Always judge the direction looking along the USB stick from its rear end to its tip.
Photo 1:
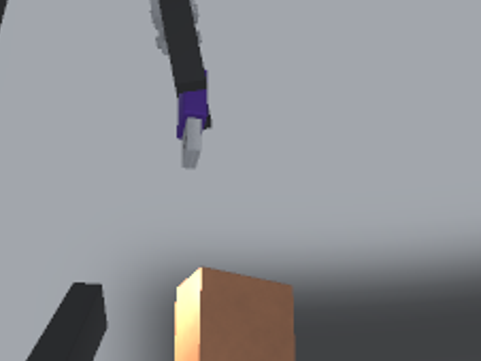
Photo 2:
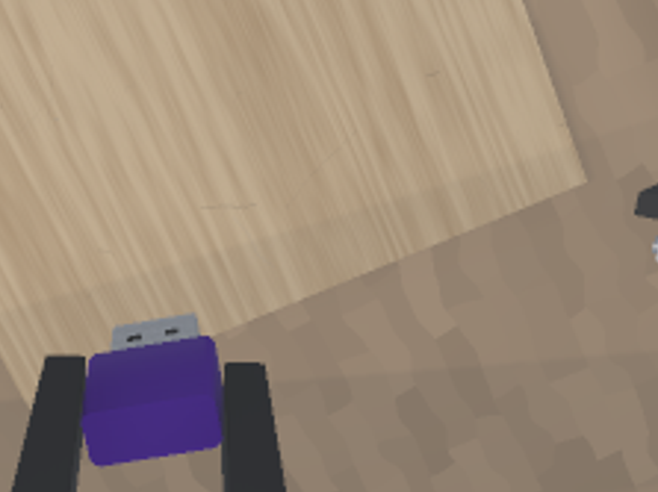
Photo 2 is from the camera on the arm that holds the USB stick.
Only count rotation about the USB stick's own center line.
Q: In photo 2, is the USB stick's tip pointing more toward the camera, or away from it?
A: away
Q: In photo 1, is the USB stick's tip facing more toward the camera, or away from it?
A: toward
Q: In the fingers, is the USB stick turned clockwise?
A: no
